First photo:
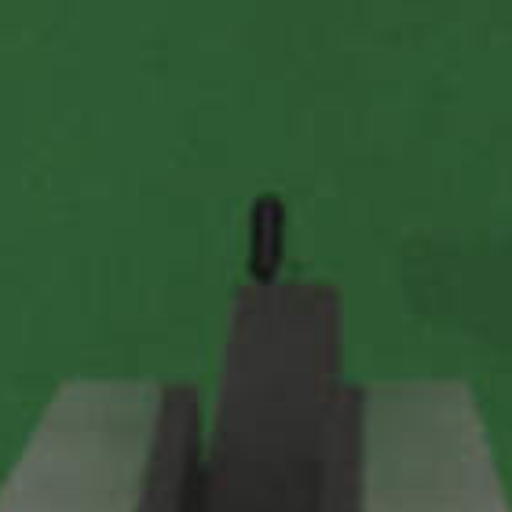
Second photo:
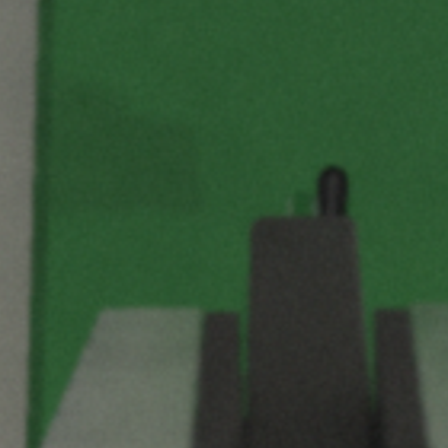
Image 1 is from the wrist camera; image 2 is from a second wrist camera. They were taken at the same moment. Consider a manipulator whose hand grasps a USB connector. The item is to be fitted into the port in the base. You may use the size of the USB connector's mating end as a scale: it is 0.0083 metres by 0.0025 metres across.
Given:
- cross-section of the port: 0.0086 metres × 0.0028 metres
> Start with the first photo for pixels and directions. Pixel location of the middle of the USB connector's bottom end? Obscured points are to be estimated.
(292, 303)

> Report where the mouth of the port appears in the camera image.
(267, 239)

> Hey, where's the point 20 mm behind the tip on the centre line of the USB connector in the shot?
(280, 428)

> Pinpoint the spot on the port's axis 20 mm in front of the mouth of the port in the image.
(262, 375)

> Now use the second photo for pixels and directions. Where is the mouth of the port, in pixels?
(331, 212)

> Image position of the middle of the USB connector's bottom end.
(303, 234)

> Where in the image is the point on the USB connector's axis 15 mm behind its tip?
(306, 328)

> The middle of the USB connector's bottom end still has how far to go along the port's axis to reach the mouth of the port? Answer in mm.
8.1 mm

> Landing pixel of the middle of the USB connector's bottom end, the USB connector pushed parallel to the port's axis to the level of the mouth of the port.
(306, 200)

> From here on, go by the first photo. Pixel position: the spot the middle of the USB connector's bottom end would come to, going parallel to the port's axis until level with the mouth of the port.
(293, 251)

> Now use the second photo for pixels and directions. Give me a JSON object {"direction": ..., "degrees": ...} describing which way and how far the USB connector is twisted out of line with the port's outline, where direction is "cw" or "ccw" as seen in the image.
{"direction": "ccw", "degrees": 4}

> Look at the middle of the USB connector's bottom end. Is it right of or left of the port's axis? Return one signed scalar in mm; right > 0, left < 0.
-2.3

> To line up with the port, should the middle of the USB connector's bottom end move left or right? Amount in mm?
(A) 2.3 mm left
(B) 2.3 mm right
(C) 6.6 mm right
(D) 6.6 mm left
B

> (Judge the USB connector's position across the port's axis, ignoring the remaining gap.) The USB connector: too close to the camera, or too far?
Too close

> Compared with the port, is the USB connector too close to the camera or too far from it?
Too close

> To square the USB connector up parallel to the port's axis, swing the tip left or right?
Right

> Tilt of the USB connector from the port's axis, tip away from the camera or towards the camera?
Towards

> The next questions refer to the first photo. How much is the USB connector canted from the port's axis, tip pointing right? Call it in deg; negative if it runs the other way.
2
